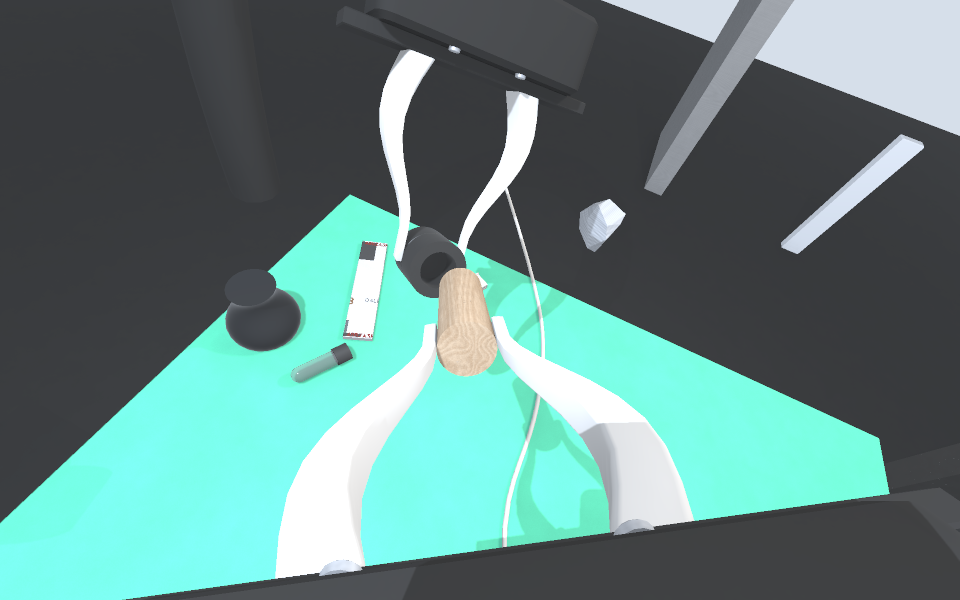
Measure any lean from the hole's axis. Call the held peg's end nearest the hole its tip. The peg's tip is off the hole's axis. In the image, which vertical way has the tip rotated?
Down
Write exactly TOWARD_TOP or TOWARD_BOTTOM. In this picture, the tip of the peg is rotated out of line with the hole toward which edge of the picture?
TOWARD_BOTTOM
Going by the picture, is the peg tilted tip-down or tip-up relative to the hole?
tip-down
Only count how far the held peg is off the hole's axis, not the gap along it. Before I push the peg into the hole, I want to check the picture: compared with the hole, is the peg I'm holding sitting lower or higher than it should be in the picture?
higher
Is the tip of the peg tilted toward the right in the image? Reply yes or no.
yes
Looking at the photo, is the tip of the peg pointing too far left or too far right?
It's pointing too far right.
